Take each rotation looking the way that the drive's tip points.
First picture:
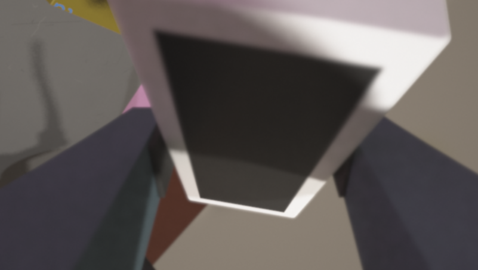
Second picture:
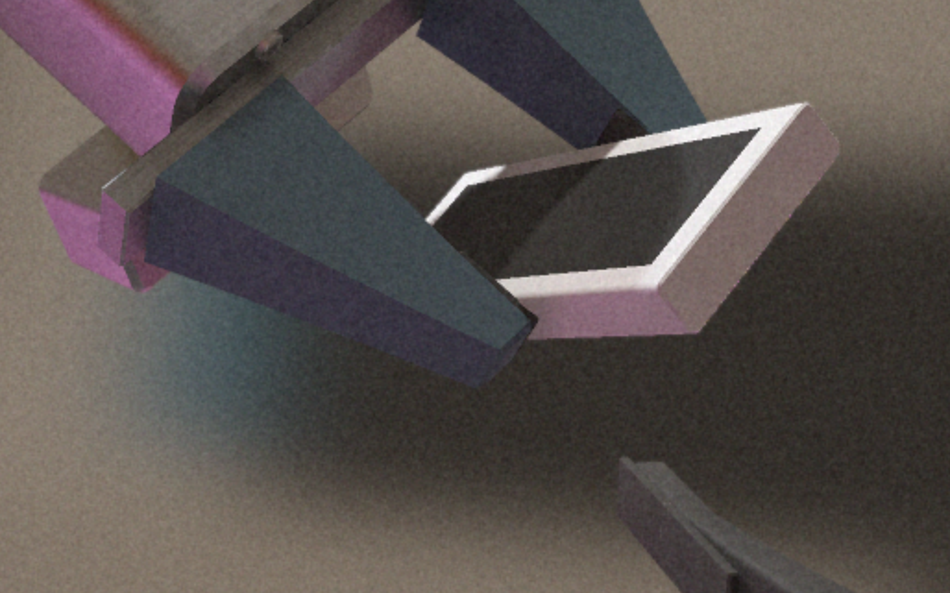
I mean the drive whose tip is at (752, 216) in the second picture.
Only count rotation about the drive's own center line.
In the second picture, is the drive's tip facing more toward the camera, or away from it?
toward

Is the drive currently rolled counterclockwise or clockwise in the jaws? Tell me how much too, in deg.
clockwise, 9°

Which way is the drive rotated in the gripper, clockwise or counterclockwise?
clockwise
